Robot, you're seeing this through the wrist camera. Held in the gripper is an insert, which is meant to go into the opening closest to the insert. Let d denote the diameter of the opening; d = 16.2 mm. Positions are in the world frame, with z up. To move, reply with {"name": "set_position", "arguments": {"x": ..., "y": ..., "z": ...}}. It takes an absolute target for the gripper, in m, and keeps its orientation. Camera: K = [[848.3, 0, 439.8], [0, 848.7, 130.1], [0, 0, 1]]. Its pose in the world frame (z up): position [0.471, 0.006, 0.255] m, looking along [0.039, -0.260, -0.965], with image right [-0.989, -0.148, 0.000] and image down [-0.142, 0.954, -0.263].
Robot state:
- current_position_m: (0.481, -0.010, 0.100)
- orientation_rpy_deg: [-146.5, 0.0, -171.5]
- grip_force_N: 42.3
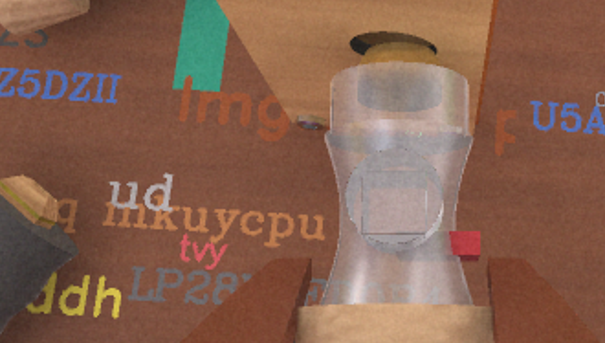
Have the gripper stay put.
{"name": "set_position", "arguments": {"x": 0.481, "y": -0.010, "z": 0.100}}
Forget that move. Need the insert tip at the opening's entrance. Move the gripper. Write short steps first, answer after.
Now at (0.481, -0.010, 0.100)
Move by (0.001, -0.001, 0.001)
x: 0.481 + 0.001 = 0.482
y: -0.010 - 0.001 = -0.011
z: 0.100 + 0.001 = 0.101
Answer: {"name": "set_position", "arguments": {"x": 0.482, "y": -0.011, "z": 0.101}}
